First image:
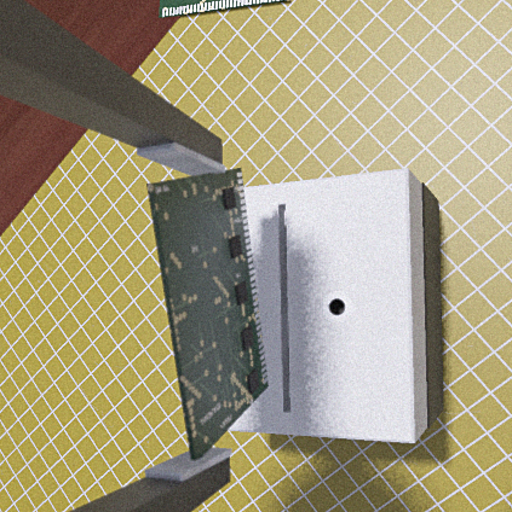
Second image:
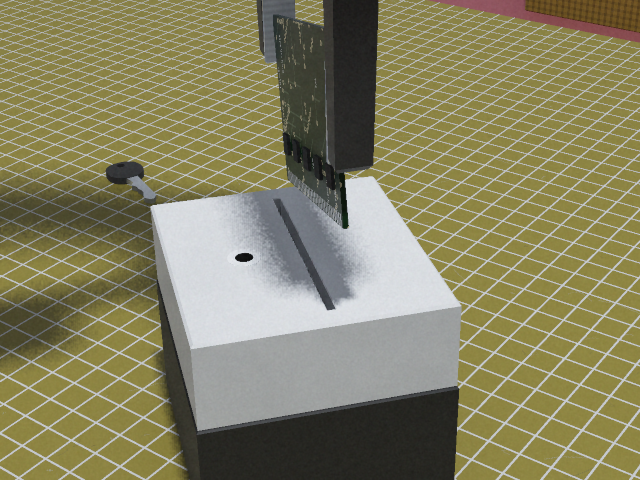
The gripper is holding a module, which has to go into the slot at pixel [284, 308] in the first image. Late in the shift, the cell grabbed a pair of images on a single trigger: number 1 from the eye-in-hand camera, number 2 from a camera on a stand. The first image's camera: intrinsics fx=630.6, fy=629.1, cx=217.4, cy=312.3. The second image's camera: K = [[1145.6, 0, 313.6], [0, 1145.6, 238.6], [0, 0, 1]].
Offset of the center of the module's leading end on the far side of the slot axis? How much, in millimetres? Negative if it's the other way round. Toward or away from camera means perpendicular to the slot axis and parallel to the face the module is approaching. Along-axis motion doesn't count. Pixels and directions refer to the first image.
3

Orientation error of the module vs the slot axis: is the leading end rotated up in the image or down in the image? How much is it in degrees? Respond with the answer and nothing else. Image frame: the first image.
15 deg up

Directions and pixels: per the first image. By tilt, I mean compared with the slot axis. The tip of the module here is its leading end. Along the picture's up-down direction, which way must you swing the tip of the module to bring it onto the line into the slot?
Downward

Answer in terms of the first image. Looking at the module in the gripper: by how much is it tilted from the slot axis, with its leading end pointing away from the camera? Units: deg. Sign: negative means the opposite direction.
1
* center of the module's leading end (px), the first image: (253, 281)
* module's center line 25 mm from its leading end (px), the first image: (221, 301)
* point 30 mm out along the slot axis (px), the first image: (249, 308)
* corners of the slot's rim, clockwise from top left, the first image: (278, 205), (285, 205), (290, 411), (283, 410)
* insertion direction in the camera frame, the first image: [0.44, -0.01, 0.90]
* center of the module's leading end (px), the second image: (315, 202)
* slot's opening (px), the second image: (301, 249)
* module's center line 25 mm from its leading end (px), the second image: (308, 119)
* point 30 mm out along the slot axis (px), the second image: (299, 163)
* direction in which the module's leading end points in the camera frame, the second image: [0.08, 0.96, 0.26]
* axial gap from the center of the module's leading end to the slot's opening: 21 mm
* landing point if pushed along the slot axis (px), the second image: (316, 261)
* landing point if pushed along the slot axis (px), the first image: (276, 283)
